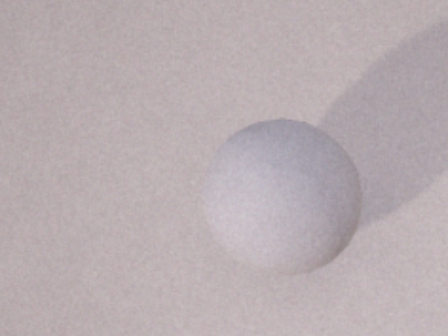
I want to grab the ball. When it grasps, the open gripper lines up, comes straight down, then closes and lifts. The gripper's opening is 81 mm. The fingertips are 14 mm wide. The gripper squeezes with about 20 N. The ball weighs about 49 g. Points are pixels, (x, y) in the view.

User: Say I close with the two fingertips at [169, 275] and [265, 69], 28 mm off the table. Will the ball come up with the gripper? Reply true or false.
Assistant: false
